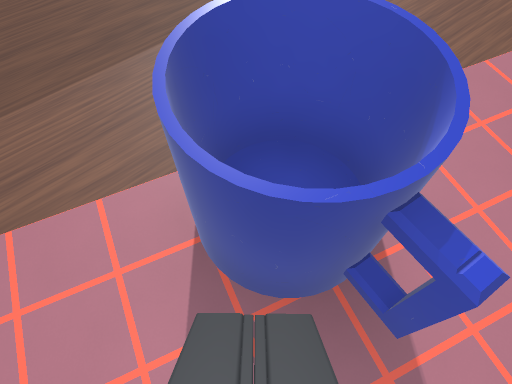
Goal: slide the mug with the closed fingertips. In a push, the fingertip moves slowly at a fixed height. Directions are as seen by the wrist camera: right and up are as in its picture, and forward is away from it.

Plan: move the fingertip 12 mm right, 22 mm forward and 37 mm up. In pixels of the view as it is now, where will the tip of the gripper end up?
(301, 175)

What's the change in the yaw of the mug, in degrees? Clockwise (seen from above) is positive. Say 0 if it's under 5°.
0

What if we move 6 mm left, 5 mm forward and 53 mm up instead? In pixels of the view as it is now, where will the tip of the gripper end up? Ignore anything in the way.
(225, 98)
